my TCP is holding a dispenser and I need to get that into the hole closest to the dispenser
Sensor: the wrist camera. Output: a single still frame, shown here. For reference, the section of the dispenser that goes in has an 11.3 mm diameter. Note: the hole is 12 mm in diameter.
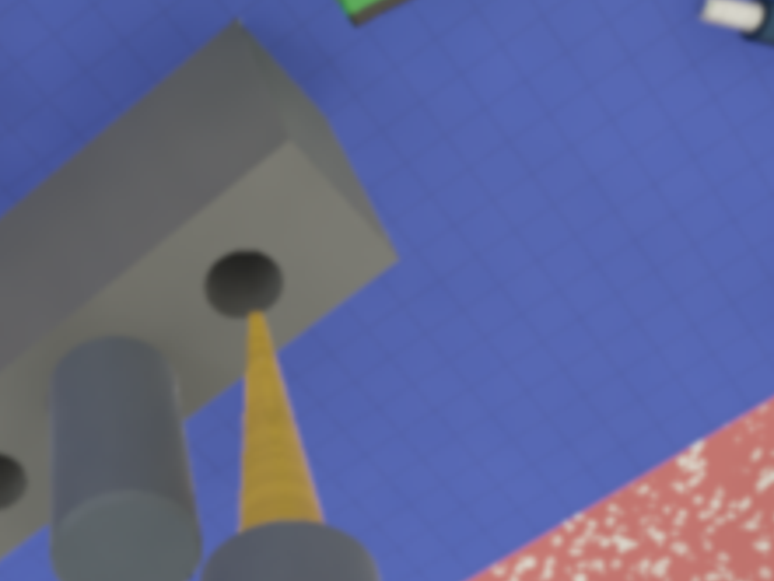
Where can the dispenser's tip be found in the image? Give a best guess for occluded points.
[256, 318]

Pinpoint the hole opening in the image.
[243, 284]

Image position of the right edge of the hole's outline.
[282, 273]

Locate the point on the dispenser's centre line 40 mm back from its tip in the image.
[280, 519]

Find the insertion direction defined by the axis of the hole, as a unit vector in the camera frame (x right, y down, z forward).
[-0.07, -0.43, 0.90]

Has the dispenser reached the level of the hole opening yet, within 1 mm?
No

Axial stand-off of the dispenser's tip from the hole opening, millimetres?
7.1 mm

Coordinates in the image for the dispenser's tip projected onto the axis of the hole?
[250, 309]

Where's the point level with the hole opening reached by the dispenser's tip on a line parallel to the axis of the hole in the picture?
[249, 293]

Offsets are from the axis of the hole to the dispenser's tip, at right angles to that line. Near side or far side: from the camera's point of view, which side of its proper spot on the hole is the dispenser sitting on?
Far side

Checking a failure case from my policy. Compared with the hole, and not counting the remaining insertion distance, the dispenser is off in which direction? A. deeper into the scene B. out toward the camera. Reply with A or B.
A

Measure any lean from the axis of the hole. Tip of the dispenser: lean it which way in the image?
Left

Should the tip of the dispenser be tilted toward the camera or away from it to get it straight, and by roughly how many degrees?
Away from the camera, 2°

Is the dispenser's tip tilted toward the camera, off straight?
Yes.
